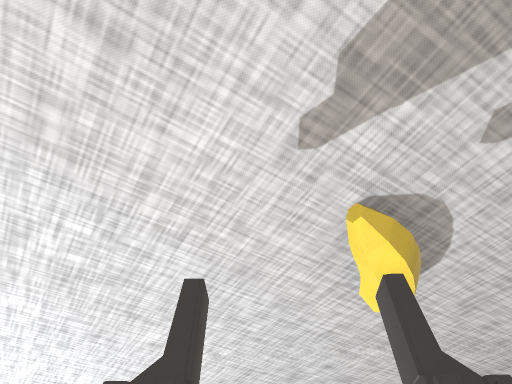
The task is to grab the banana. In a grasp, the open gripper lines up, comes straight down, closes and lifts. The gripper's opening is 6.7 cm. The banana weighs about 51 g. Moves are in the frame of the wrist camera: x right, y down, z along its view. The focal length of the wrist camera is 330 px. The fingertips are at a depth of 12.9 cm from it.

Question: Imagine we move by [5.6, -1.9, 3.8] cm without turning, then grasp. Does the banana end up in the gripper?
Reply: No

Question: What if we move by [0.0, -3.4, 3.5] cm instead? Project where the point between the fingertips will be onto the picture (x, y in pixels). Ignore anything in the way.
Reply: [284, 199]

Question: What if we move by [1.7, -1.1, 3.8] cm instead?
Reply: [316, 243]

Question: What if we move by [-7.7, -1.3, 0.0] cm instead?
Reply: [94, 254]

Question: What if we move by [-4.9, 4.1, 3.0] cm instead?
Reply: [183, 355]
